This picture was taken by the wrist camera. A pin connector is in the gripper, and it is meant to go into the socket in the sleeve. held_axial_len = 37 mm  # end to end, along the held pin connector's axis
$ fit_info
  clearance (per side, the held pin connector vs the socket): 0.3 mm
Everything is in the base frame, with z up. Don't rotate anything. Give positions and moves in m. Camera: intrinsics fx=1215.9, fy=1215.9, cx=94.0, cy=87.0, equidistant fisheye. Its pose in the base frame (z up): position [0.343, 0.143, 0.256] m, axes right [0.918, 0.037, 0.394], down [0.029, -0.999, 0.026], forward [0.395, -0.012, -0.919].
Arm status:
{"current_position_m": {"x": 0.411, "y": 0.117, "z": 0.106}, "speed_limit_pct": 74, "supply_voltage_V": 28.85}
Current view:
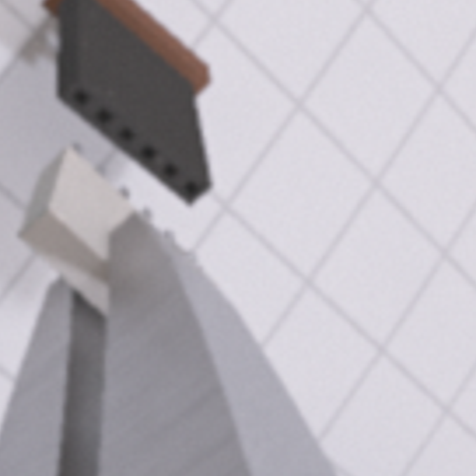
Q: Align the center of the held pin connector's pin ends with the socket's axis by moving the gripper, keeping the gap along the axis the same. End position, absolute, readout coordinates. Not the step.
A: {"x": 0.411, "y": 0.121, "z": 0.108}
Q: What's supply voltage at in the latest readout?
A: 28.85 V
